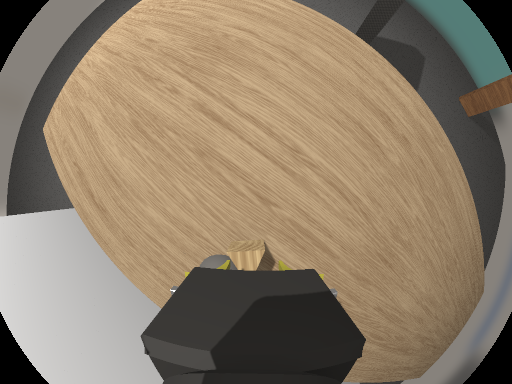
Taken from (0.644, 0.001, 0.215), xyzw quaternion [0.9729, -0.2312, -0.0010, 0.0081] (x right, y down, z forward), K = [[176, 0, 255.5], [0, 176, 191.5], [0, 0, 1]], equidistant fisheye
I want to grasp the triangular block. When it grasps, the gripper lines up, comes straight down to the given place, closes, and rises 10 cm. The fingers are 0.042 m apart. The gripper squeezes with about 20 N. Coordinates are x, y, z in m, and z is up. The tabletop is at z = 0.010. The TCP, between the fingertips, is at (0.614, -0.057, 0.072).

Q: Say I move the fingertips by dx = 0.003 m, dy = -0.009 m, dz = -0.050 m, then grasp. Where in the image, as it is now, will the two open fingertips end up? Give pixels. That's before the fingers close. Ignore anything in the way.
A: (242, 251) and (278, 251)

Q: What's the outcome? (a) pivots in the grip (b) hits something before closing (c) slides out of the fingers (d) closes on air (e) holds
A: b

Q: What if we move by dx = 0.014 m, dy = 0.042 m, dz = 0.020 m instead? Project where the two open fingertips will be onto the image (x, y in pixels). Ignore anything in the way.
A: (216, 218) and (274, 219)

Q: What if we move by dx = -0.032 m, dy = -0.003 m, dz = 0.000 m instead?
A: (201, 277) and (246, 280)

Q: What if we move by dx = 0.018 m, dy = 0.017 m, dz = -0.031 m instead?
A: (242, 229) and (283, 230)
